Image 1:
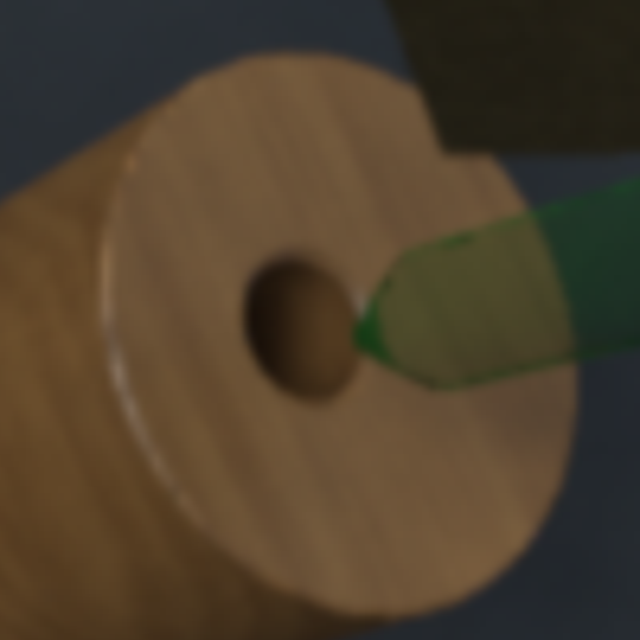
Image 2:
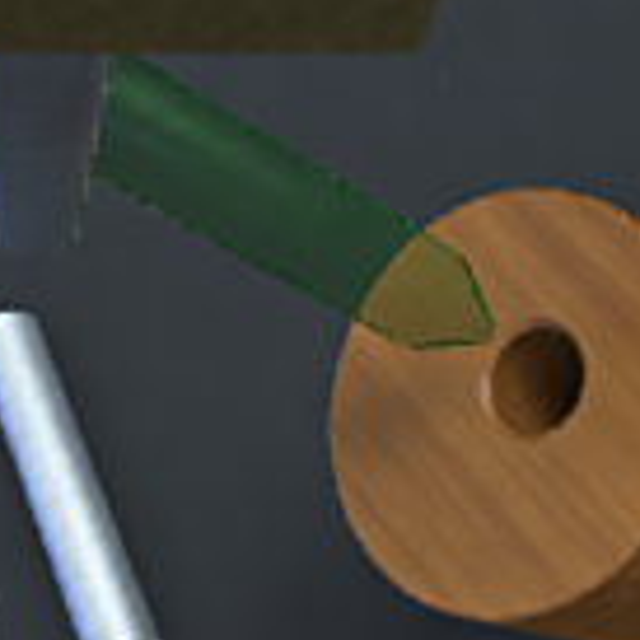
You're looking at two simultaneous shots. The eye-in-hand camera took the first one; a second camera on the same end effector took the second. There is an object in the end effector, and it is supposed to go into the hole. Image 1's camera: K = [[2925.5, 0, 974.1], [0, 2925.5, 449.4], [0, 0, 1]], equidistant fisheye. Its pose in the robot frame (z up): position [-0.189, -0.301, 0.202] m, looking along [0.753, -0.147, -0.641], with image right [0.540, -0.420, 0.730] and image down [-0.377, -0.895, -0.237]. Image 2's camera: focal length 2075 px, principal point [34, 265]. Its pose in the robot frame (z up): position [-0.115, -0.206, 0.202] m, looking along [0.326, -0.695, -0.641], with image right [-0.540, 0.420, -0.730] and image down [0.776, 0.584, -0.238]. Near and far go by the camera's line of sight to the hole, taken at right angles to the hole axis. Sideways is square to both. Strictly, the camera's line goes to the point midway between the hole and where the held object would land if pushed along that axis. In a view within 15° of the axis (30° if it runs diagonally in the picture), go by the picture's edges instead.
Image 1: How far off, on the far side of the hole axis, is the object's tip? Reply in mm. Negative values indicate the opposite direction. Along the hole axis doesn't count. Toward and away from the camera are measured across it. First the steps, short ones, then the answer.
Image 1: tip at [365, 337], hole at [310, 327]
Image 2: tip at [484, 331], hole at [531, 379]
Let g be the gap along the axis, d the offset away from image 1's camera, and s the offset downward in image 1
s ≈ 2.0 mm
In image 1 it looks 2.8 mm out along the axis: 0.63 g + 0.78 d - 0.01 s = 2.8
In image 2 it looks -2.4 mm across the axis (down is positive): 0.91 d - 0.42 s = -2.4
Solving: g = 6.6 mm, d = -1.7 mm
Final answer: -1.7
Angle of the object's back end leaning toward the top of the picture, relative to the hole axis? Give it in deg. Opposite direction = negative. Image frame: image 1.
-5
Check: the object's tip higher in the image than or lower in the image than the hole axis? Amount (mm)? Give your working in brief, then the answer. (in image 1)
Tip at [365, 337], hole at [310, 327]
Gap along the axis ≈ 6.6 mm
Pushed straight in, it lands at [304, 365]
Its miss has a component of 32.2 px toward the bottom of the picture
Scale that way ≈ 16.06 px/mm
Offset = 32.2 / 16.06 = 2.0 mm
Final answer: 2.0 mm lower
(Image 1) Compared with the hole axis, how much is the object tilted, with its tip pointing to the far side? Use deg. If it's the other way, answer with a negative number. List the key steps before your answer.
Tip at [365, 337]
20 mm back along its center line: [567, 283]
If it were straight, that would be at [575, 242]
The difference has a component of 22.5 px to the near side
At about 13.0 px/mm, that's 22.5 / 13.0 = 1.7 mm
Its back end leans asin(1.7 / 20) = 5° that way, so its tip points to the far side
Final answer: 5
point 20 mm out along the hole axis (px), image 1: [507, 234]
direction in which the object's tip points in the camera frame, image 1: [-0.71, 0.12, 0.69]
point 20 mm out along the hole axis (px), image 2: [382, 326]
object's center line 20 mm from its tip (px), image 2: [330, 242]
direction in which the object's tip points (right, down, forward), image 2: [0.71, 0.36, 0.60]
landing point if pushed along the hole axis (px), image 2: [531, 348]
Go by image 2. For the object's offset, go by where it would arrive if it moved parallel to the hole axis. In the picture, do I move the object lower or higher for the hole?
Move it lower in the picture.
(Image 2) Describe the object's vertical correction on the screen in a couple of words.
Move it down
